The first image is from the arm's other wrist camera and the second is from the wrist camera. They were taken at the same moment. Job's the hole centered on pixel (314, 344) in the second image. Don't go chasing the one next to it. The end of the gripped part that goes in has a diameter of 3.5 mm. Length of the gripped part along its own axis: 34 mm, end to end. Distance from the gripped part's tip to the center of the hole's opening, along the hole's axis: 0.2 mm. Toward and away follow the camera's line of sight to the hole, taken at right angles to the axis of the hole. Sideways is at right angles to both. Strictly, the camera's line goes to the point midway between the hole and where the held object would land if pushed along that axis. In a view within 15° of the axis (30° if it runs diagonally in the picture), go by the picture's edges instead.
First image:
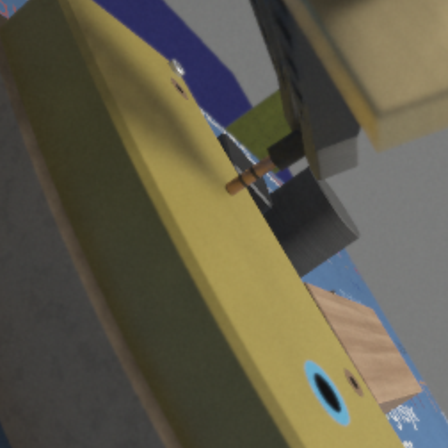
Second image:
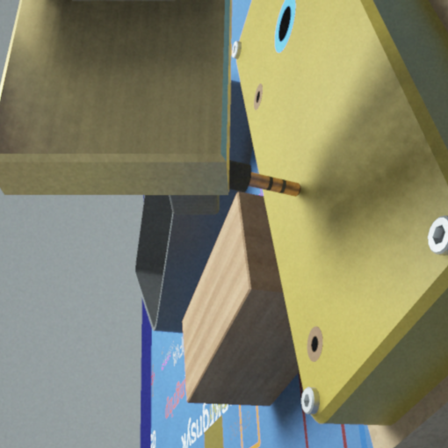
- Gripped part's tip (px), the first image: [228, 190]
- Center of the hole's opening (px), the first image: [179, 88]
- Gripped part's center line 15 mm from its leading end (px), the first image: [278, 157]
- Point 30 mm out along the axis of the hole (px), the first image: [263, 25]
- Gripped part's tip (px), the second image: [298, 190]
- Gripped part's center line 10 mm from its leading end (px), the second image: [262, 181]
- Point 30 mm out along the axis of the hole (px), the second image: [186, 333]
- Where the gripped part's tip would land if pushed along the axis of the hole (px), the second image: [299, 190]
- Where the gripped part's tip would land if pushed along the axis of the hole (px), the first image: [227, 191]
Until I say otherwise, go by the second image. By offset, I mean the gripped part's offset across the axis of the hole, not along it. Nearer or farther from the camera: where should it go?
nearer
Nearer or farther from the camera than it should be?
farther
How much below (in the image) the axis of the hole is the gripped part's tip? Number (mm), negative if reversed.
-36.0
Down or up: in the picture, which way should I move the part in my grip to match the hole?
down
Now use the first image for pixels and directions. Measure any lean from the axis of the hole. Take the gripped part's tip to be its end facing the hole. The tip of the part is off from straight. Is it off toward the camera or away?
away
